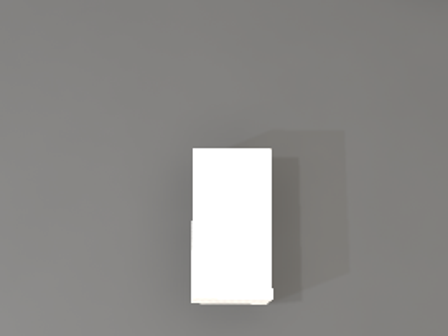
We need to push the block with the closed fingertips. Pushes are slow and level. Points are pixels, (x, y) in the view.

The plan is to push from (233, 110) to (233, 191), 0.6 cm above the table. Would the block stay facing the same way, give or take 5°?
Yes

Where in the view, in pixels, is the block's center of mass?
(230, 227)

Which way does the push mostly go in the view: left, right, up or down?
down
